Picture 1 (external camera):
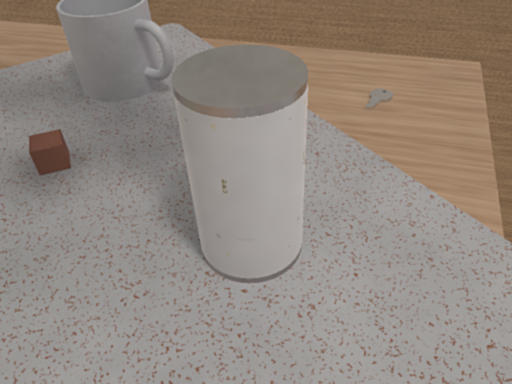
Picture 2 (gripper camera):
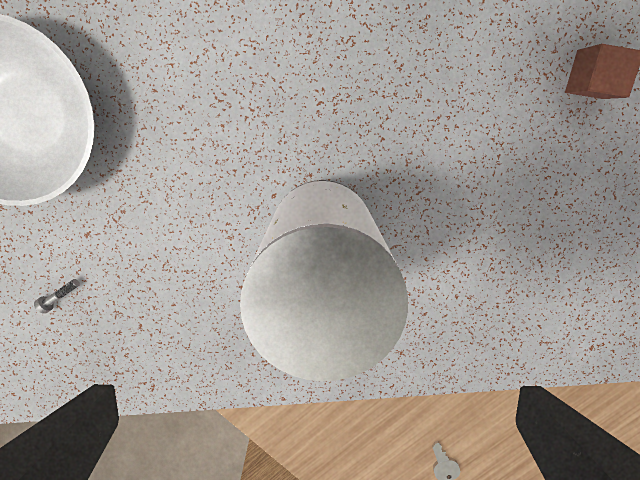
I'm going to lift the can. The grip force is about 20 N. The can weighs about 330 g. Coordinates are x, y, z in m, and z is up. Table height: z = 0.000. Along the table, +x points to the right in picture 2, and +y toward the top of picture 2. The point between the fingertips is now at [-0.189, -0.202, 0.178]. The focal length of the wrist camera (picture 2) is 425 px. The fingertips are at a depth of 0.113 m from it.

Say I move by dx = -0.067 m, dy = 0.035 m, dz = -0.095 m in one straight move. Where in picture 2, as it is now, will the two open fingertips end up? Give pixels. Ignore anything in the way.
[54, 204] and [288, 205]

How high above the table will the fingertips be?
0.083 m

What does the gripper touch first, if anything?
The can

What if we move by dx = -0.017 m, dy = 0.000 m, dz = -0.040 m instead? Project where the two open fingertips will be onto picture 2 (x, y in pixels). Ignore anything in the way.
[120, 330] and [420, 331]

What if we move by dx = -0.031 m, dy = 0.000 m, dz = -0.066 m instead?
[115, 299] and [372, 300]
